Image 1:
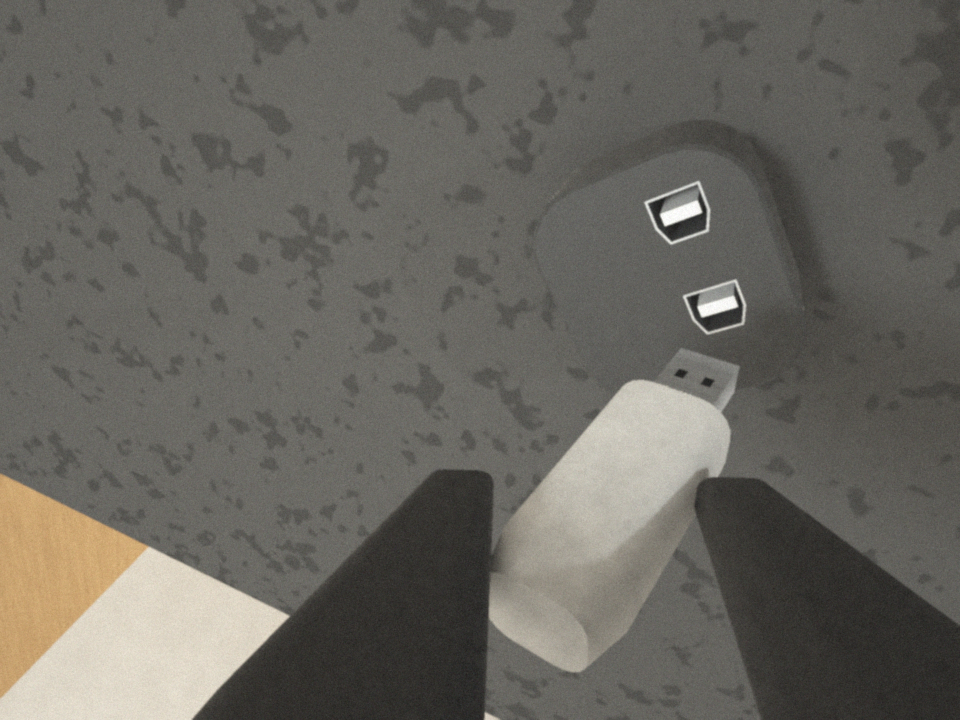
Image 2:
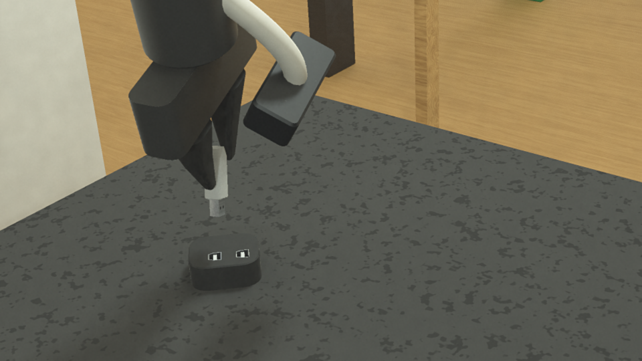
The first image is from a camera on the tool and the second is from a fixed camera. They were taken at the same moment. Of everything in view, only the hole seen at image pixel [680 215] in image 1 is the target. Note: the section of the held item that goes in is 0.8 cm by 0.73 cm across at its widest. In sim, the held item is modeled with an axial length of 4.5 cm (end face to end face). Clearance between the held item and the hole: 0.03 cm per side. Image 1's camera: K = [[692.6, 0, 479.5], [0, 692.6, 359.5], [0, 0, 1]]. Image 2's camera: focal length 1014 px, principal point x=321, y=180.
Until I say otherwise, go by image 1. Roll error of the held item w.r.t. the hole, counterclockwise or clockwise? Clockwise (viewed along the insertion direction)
Clockwise
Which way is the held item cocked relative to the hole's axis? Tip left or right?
Right
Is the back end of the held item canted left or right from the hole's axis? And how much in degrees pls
17° left
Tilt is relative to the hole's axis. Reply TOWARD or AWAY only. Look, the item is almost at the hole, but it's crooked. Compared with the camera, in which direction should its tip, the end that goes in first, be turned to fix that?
AWAY
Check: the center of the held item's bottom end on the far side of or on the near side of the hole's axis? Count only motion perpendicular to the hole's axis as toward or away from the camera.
Far side
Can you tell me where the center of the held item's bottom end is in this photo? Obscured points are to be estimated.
x=706, y=377
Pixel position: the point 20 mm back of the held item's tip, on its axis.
x=644, y=464
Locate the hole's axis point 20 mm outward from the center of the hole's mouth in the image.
x=669, y=260
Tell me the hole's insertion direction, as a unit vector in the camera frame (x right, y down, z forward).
[0.32, -0.50, 0.81]
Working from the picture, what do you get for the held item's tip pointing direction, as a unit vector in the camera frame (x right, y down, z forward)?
[0.58, -0.50, 0.65]
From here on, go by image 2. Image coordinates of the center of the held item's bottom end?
x=217, y=215
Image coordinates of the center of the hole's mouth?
x=242, y=253
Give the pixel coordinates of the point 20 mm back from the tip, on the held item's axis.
x=216, y=185
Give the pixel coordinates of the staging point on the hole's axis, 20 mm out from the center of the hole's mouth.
x=239, y=228
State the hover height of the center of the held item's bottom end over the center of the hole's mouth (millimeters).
31.7
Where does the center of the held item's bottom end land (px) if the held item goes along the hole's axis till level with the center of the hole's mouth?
x=222, y=256
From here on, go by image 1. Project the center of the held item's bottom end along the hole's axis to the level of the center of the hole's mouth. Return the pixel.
x=716, y=282
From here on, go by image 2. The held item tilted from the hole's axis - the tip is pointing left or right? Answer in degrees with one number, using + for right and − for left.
-4
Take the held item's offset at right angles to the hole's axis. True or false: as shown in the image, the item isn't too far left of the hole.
False
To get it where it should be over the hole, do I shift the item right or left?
right
